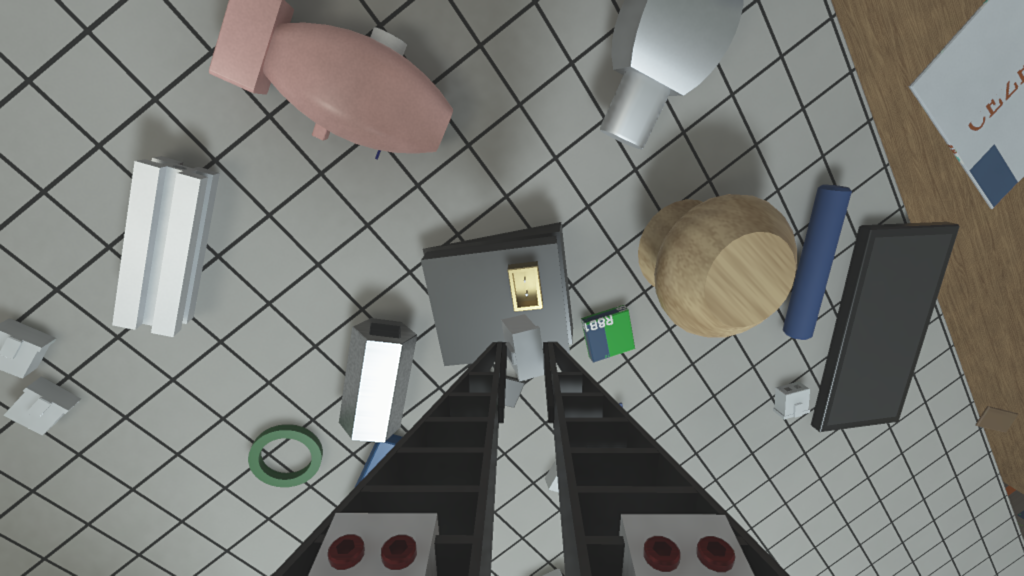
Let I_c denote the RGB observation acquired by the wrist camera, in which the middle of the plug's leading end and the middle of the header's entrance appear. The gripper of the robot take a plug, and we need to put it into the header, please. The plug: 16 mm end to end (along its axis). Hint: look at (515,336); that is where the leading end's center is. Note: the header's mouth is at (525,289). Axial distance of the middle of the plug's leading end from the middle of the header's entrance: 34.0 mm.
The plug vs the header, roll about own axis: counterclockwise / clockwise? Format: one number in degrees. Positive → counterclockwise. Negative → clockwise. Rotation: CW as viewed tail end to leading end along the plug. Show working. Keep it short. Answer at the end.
Across its leading end, its midline runs from (504,339) to (527,333)
Matched to the header, that would run from (504,339) to (527,333)
So it's rolled about 0°
Answer: 0
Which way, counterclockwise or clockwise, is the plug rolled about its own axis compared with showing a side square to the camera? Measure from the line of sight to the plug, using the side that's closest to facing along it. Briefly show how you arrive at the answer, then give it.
Across its leading end, its midline runs from (504,339) to (527,333)
Square to the camera, that would run from (506,343) to (525,329)
So it's rolled about 26° clockwise
Answer: Clockwise
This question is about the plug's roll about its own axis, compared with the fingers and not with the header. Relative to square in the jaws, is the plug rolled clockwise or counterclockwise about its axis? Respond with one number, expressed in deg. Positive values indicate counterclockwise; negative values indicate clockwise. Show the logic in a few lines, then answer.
Across its leading end, its midline runs from (504,339) to (527,333)
Square in the fingers, that would run from (503,337) to (527,335)
So it's rolled about 8° counterclockwise
Answer: +8
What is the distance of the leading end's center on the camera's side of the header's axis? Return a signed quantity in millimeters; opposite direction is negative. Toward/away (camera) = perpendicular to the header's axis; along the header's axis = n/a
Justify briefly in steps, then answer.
Leading end at (515,336), header at (525,289)
Gap along the axis ≈ 34.0 mm
Pushed straight in, it lands at (519,298)
Its miss has a component of 9.2 px farther from the camera
Scale that way ≈ 2.26 px/mm
Offset = 9.2 / 2.26 = 4.1 mm
Answer: -4.1
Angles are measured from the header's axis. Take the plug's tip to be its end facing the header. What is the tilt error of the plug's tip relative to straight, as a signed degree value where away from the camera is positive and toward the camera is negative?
+7°
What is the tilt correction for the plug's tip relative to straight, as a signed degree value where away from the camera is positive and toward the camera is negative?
-7°
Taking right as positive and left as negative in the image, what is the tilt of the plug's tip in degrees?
-18°
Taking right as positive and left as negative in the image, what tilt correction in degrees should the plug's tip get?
18°
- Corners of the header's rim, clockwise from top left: (511,273), (534,270), (538,305), (517,308)
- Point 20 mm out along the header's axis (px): (523,309)
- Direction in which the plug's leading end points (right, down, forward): [-0.26, -0.27, 0.93]
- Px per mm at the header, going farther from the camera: 2.3
